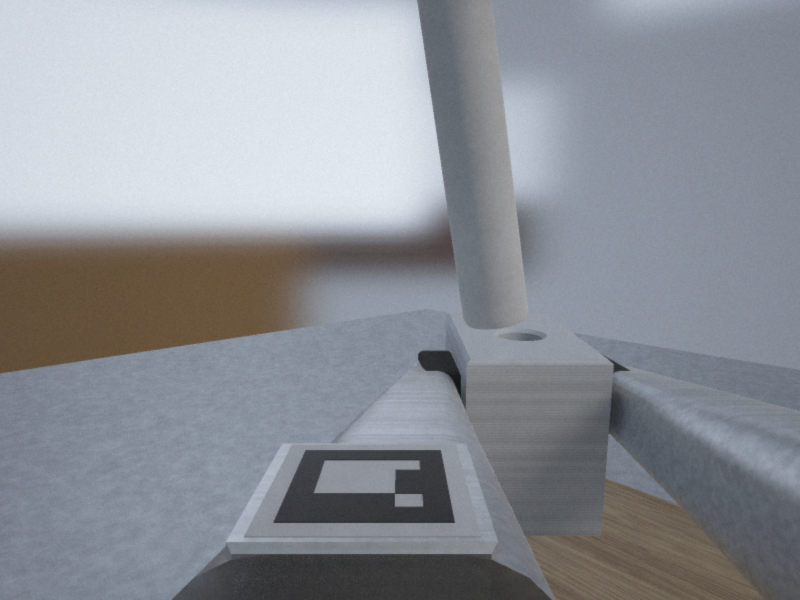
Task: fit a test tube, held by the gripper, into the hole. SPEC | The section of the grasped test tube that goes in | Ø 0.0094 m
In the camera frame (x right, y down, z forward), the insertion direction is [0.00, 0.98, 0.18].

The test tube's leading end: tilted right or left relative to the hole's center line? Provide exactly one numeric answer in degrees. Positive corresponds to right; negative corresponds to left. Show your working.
Leading end at (496, 320)
30 mm back along its center line: (467, 105)
If it were straight, that would be at (503, 104)
The difference has a component of 34.4 px left
At about 7.53 px/mm, that's 34.4 / 7.53 = 4.6 mm
Its tail end leans asin(4.6 / 30) = 9° that way, so its leading end points right
Answer: 9
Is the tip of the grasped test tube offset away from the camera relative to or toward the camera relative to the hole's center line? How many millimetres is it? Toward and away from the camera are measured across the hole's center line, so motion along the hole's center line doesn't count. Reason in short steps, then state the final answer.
Leading end at (496, 320), hole at (520, 334)
Gap along the axis ≈ 12.4 mm
Pushed straight in, it lands at (493, 401)
Its miss has a component of 65.7 px toward the camera
Scale that way ≈ 1.51 px/mm
Offset = 65.7 / 1.51 = 43.5 mm
Answer: toward, 43.5 mm
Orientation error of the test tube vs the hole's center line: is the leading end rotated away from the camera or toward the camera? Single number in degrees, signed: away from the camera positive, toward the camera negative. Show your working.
If it were straight, the test tube would be seen about 78° from end-on
It's seen about 74° from end-on
Its tail end leans 78 - 74 = 4° toward the camera, so its leading end points away from the camera
Answer: 4
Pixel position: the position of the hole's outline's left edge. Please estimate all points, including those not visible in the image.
(497, 333)
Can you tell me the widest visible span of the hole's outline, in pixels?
46 px
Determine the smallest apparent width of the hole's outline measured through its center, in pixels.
11 px
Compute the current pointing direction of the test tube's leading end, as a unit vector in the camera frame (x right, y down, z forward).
[0.16, 0.96, 0.21]
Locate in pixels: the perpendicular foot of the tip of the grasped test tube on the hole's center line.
(522, 280)
